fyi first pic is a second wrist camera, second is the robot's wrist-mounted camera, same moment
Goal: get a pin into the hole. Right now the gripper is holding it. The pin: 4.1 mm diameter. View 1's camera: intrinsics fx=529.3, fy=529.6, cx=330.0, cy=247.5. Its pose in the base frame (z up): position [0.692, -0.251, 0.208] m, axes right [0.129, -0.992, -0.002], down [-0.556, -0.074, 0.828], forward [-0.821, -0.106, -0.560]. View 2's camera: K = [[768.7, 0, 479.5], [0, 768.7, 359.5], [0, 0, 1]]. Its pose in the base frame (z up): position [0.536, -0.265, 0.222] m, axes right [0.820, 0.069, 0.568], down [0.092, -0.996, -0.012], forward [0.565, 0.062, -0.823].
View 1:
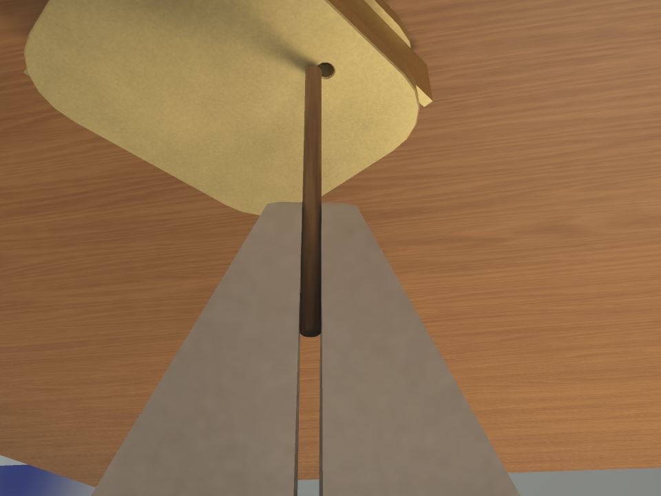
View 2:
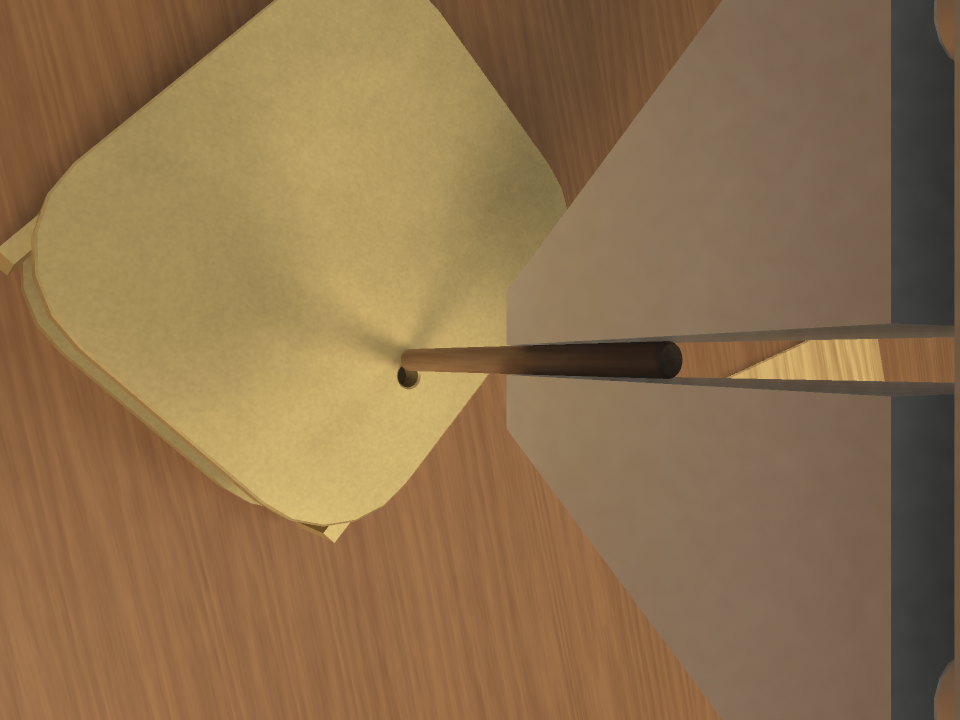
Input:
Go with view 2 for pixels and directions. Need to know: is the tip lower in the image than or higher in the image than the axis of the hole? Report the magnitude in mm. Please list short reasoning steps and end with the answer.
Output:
Tip at (410, 359), hole at (408, 375)
Gap along the axis ≈ 0.3 mm
Pushed straight in, it lands at (409, 360)
Its miss has a component of 15.7 px toward the top of the picture
Scale that way ≈ 5.33 px/mm
Offset = 15.7 / 5.33 = 2.9 mm
=> higher, 2.9 mm

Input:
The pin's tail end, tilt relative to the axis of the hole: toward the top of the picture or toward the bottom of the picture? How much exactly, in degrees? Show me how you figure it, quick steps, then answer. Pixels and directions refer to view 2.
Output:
Tip at (410, 359)
50 mm back along its center line: (565, 359)
If it were straight, that would be at (594, 355)
The difference has a component of 4.4 px toward the bottom of the picture
At about 7.56 px/mm, that's 4.4 / 7.56 = 0.6 mm
Its tail end leans asin(0.6 / 50) = 1° that way, so its tip points toward the top of the picture
=> down, 1°

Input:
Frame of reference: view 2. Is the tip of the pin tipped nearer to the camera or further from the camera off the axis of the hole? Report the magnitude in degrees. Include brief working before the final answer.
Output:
Tip at (410, 359)
50 mm back along its center line: (565, 359)
If it were straight, that would be at (594, 355)
The difference has a component of 27.3 px nearer to the camera
At about 5.66 px/mm, that's 27.3 / 5.66 = 4.8 mm
Its tail end leans asin(4.8 / 50) = 6° that way, so its tip points further from the camera
=> further, 6°
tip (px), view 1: (313, 70)
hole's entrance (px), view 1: (325, 70)
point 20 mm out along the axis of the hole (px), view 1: (324, 126)
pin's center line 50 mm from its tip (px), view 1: (311, 244)
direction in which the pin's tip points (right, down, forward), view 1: [-0.01, -0.88, 0.48]
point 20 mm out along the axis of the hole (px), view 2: (468, 376)
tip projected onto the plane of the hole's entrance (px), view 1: (313, 70)
